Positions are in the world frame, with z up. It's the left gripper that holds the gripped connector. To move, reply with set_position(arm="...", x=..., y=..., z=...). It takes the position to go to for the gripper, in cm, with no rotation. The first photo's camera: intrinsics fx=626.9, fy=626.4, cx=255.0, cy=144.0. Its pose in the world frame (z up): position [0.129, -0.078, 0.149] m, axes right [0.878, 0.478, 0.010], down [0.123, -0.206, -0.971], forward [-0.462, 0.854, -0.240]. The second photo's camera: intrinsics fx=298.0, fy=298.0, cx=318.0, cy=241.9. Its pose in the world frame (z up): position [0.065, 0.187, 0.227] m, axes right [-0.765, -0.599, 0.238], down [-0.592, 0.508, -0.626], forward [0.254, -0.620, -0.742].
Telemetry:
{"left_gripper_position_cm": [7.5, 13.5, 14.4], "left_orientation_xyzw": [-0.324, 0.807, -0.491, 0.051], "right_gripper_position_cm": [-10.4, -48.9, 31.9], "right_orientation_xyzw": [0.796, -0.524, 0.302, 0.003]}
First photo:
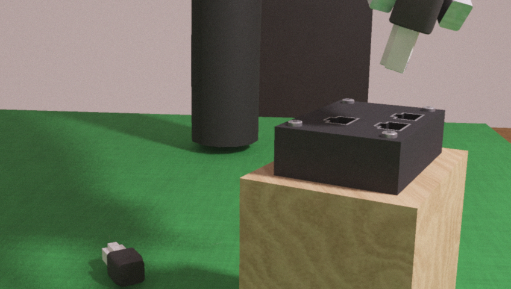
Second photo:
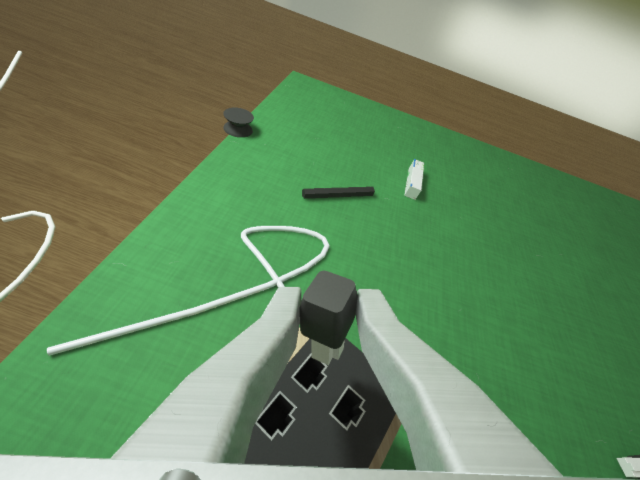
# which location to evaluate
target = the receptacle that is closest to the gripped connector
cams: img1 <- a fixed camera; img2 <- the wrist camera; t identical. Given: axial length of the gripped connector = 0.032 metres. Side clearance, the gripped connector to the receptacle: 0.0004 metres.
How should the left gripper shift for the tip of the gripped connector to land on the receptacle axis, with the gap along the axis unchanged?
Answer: set_position(arm="left", x=7.5, y=13.8, z=14.4)
